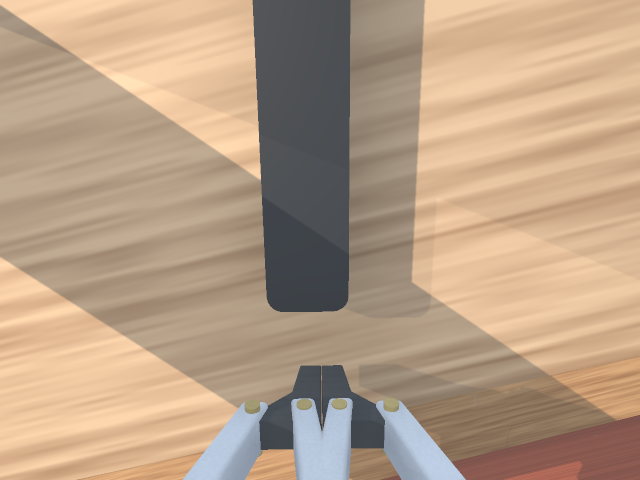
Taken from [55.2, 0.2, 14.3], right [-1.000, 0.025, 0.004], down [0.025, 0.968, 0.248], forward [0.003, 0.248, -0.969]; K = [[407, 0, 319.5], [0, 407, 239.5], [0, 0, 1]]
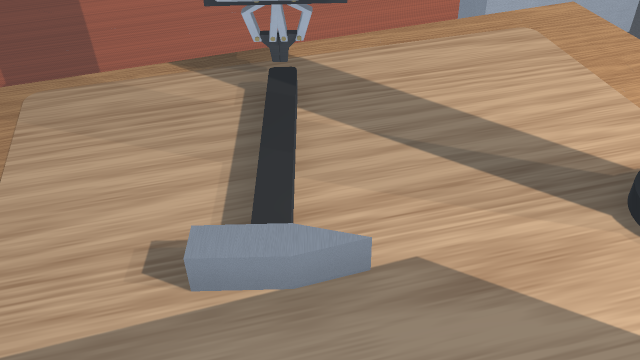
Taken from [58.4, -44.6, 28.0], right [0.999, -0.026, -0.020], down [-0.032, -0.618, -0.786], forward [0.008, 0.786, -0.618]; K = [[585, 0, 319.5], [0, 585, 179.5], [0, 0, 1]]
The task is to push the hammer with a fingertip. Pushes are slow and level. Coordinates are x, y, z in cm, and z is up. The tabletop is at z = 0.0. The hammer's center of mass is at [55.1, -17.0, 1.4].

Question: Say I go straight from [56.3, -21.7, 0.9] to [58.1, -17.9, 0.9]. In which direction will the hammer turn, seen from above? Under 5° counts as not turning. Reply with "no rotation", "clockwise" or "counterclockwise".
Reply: counterclockwise
